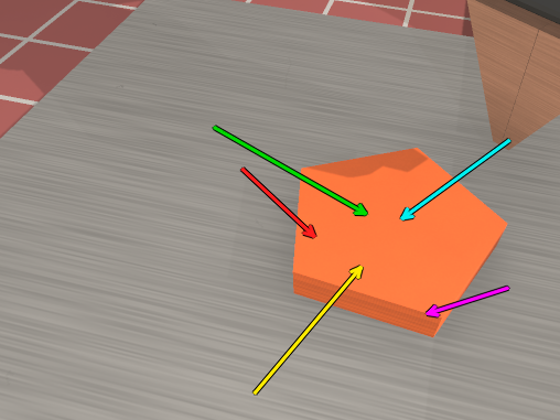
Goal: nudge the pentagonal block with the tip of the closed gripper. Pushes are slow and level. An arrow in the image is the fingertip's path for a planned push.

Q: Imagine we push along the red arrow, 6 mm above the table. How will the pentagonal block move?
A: It slides, and turns counterclockwise by about 15° (seen from above).
